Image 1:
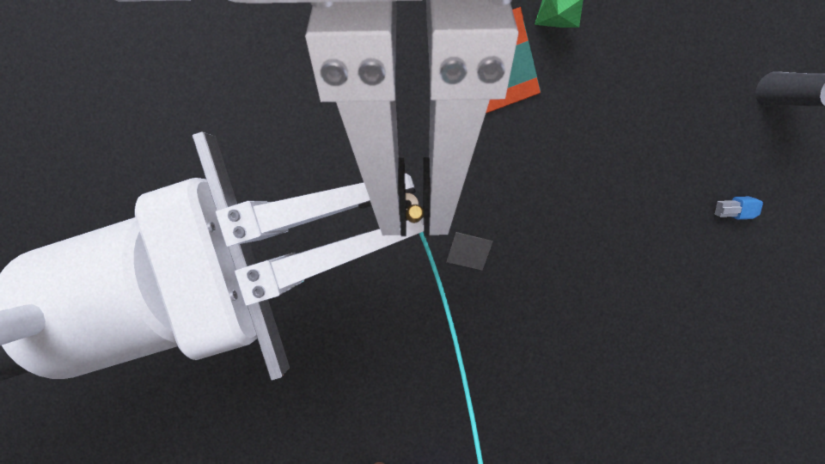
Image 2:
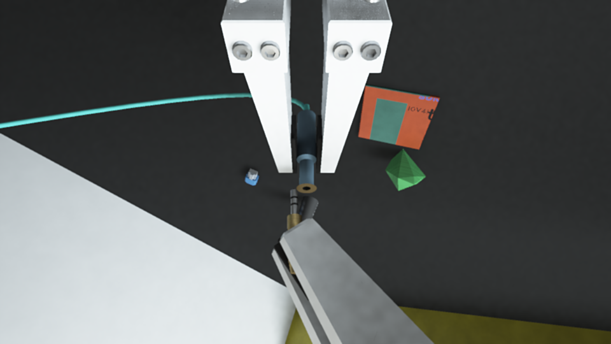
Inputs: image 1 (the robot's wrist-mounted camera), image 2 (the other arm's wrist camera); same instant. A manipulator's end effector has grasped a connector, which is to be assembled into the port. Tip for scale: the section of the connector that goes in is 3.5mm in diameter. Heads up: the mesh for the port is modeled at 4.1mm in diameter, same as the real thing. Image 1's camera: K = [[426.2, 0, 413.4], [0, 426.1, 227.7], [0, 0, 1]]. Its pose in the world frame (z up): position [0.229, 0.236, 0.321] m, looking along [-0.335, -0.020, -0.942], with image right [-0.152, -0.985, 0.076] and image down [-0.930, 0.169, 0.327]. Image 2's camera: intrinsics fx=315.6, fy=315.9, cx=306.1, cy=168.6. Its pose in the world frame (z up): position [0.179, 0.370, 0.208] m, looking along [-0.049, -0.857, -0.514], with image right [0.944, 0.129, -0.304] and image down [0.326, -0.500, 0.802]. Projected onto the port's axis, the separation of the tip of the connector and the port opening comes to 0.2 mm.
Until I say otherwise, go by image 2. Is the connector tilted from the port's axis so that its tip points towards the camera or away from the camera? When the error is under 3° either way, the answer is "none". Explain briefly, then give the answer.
Tip at [294, 189]
10 mm back along its center line: [294, 208]
If it were straight, that would be at [293, 208]
The difference has a component of 0.3 px away from the camera
At about 0.88 px/mm, that's 0.3 / 0.88 = 0.3 mm
Its back end leans asin(0.3 / 10) = 2° that way, so its tip points towards the camera
=> none

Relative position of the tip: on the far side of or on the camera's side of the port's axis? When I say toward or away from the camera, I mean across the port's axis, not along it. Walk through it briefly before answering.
Tip at [294, 189], port at [306, 188]
Gap along the axis ≈ 0.2 mm
Pushed straight in, it lands at [294, 189]
Its miss has a component of 1.2 px away from the camera
Scale that way ≈ 0.96 px/mm
Offset = 1.2 / 0.96 = 1.2 mm
=> far side

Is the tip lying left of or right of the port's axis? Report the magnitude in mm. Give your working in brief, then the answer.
Tip at [294, 189], port at [306, 188]
Gap along the axis ≈ 0.2 mm
Pushed straight in, it lands at [294, 189]
Its miss has a component of 12.4 px left
Scale that way ≈ 2.03 px/mm
Offset = 12.4 / 2.03 = 6.1 mm
=> left, 6.1 mm
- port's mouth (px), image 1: [407, 204]
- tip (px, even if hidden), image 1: [413, 216]
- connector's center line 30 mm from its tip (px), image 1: [414, 213]
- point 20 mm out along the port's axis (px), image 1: [406, 203]
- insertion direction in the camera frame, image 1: [0.00, -0.03, 1.00]
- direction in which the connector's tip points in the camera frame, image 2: [-0.04, -0.87, 0.50]
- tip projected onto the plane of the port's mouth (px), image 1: [413, 216]

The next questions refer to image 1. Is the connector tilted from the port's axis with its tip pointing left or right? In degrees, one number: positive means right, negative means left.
-1

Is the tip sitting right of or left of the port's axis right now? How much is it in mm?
right, 2.8 mm

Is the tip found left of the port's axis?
no

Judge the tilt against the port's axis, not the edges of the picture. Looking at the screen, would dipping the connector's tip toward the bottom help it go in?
No
